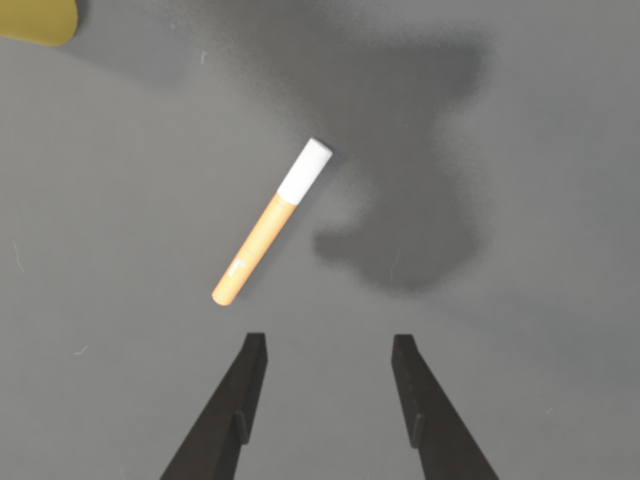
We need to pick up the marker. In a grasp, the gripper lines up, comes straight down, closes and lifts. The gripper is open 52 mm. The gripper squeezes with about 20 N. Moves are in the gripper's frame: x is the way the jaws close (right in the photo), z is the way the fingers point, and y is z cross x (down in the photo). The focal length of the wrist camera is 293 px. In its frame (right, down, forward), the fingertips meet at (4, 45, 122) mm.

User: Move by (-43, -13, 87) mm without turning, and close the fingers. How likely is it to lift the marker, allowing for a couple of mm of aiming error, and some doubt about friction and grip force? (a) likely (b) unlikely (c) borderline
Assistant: b
